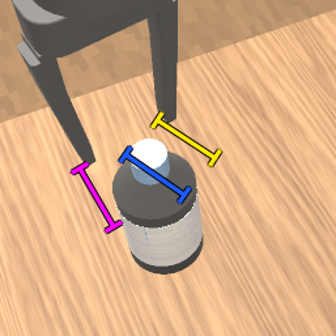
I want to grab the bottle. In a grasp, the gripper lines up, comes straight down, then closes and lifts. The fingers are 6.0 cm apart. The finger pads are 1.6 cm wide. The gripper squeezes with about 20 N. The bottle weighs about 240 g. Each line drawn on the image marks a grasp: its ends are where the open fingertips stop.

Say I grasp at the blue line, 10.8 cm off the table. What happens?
It's held firmly, and lifts cleanly.
